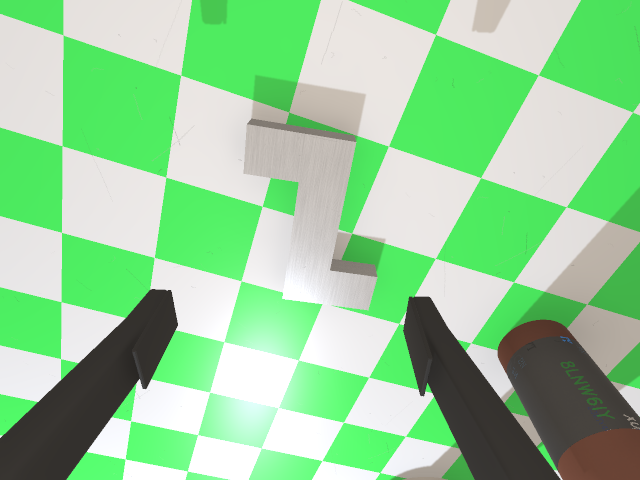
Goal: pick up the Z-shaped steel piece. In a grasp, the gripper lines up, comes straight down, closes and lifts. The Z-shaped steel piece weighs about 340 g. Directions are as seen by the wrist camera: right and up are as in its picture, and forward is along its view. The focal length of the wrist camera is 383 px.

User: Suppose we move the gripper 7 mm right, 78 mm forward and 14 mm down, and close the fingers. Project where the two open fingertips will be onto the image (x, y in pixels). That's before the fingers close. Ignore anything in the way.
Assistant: [236, 308] and [388, 312]

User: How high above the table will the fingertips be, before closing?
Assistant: 7 mm

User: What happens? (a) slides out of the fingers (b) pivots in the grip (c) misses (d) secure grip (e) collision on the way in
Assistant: a

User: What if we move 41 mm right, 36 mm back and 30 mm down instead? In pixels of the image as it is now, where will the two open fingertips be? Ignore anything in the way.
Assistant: [267, 428] and [569, 436]
